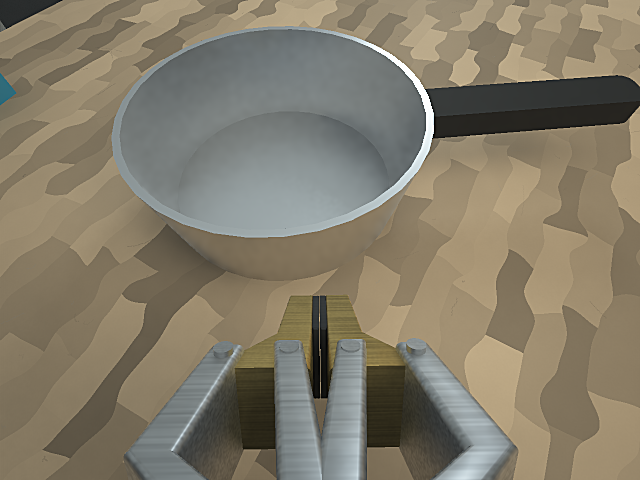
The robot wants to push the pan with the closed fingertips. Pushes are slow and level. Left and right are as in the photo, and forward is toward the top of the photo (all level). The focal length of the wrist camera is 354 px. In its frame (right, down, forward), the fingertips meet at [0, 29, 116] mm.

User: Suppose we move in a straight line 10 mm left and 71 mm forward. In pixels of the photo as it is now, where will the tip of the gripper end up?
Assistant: [297, 169]

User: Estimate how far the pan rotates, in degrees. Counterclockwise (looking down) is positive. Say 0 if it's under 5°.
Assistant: 0

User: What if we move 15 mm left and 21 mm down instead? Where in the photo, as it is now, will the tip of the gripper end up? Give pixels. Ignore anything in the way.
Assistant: [281, 346]

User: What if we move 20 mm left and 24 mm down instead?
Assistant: [267, 347]

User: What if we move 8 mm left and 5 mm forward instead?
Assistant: [296, 313]
